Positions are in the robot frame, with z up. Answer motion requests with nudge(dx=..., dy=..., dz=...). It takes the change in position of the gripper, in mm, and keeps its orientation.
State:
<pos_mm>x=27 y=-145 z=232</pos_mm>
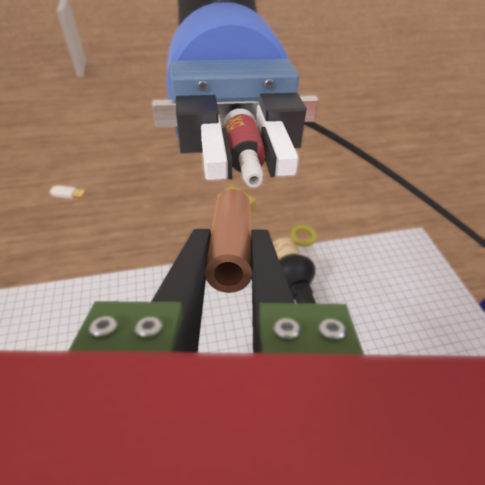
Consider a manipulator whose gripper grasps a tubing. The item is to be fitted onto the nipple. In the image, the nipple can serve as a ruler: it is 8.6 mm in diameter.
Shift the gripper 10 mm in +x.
nudge(dx=10, dy=0, dz=0)
